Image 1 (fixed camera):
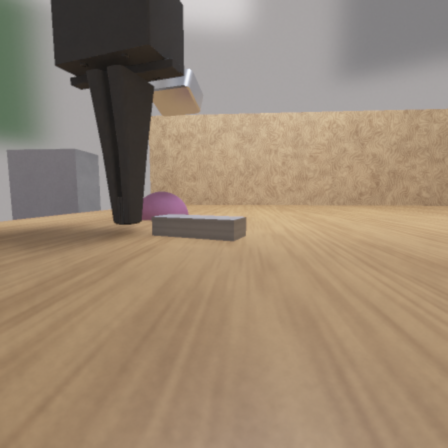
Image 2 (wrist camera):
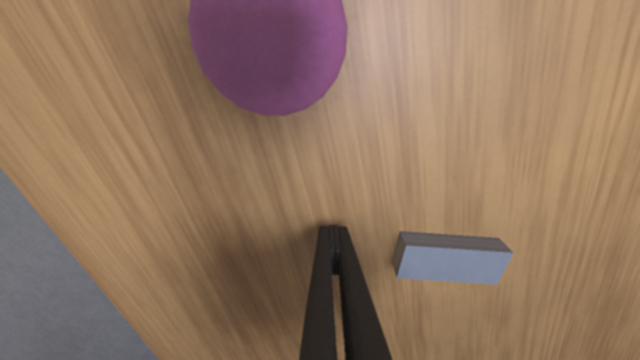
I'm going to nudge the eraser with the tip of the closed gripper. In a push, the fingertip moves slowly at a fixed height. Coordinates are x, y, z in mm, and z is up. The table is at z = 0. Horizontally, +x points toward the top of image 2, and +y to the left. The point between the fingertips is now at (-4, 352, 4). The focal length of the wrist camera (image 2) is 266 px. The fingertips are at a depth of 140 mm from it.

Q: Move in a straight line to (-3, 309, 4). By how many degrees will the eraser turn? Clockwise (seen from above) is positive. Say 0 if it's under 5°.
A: 7

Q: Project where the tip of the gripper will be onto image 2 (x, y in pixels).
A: (414, 235)

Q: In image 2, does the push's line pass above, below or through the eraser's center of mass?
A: Above it

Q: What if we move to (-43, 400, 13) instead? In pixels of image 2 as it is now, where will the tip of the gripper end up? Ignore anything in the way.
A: (245, 303)

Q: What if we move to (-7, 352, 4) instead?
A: (332, 241)
